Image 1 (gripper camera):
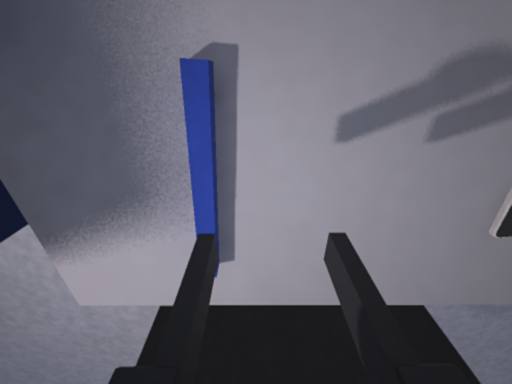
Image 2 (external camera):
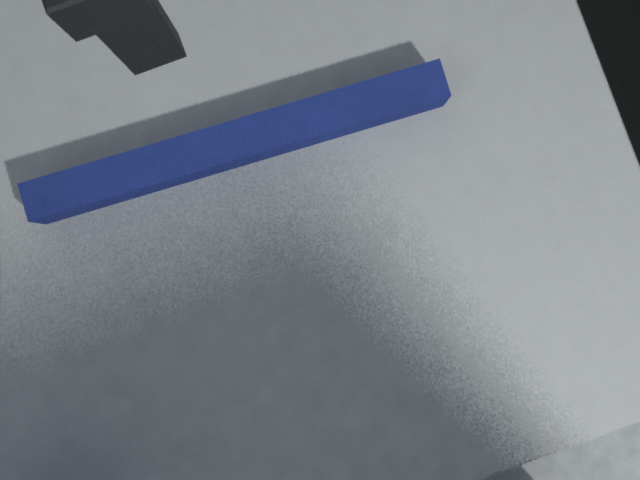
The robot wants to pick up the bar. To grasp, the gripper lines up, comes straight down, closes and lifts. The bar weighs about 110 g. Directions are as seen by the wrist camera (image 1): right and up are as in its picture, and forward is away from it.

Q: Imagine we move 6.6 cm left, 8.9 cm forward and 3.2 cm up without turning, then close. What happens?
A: It's held firmly, and lifts cleanly.

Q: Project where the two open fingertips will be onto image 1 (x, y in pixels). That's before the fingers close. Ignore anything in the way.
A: (168, 194) and (234, 194)

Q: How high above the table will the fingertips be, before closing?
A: 1.5 cm

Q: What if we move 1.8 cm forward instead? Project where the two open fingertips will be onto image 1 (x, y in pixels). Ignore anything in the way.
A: (221, 240) and (317, 239)

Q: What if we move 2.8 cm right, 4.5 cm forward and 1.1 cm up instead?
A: (259, 220) and (341, 219)
